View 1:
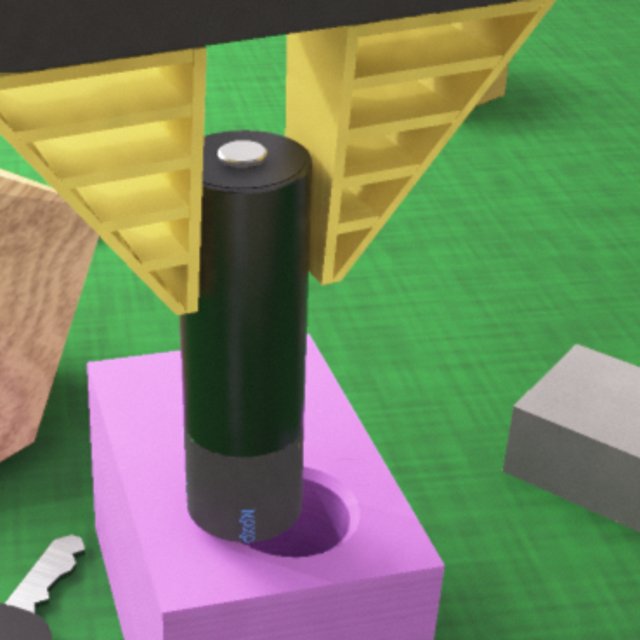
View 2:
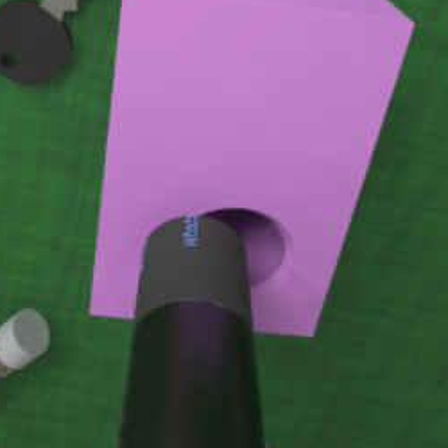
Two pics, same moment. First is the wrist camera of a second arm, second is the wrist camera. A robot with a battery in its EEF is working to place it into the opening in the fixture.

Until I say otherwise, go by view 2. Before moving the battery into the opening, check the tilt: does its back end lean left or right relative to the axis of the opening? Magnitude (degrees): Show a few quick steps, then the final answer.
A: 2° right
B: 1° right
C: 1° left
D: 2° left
Leading end at (194, 255)
30 mm back along its center line: (191, 407)
If it were straight, that would be at (199, 405)
The difference has a component of 7.6 px left
At about 6.6 px/mm, that's 7.6 / 6.6 = 1.2 mm
Its back end leans asin(1.2 / 30) = 2° that way, so its leading end points right
Answer: D
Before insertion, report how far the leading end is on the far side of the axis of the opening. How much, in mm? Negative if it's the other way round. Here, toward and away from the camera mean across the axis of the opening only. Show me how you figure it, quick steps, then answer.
View 2: leading end at (194, 255), opening at (232, 257)
View 1: leading end at (244, 503), opening at (289, 508)
Let g be the gap along the axis, d the offset away from view 2's camera, and s the offset to the right in view 2
s ≈ -7.8 mm
In view 2 it looks -1.1 mm out along the axis: 0.71 g + 0.71 d + 0.03 s = -1.1
In view 1 it looks 0.4 mm out along the axis: 0.76 g - 0.55 d + 0.35 s = 0.4
Solving: g = 1.9 mm, d = -3.1 mm
Answer: -3.1
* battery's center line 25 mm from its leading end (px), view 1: (243, 394)
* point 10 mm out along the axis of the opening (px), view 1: (291, 466)
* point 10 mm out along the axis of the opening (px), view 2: (237, 297)
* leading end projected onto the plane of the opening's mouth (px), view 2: (194, 248)
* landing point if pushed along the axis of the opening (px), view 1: (243, 511)
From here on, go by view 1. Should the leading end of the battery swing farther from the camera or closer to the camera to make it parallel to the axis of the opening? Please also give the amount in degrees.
2° closer
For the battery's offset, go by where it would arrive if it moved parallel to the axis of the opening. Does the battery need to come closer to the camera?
No.
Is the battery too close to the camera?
Yes.
